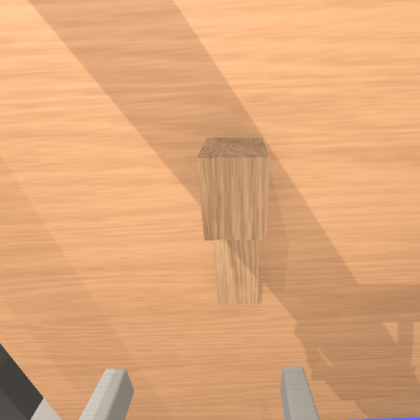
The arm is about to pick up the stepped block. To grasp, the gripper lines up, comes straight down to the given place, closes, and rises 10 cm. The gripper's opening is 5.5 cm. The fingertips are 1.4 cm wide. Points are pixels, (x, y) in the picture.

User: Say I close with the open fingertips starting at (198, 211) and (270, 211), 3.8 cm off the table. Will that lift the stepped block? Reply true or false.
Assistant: true
